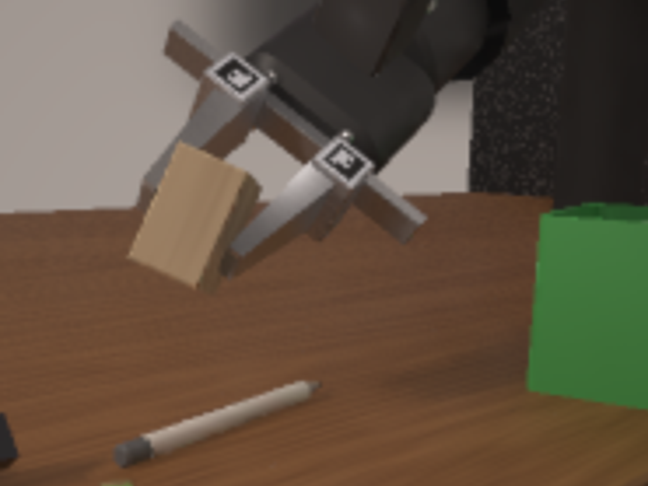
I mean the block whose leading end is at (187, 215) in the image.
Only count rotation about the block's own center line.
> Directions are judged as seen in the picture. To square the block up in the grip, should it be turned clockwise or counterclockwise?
Clockwise
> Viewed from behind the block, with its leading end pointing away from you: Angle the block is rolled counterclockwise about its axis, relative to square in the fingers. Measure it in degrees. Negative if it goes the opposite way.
-14
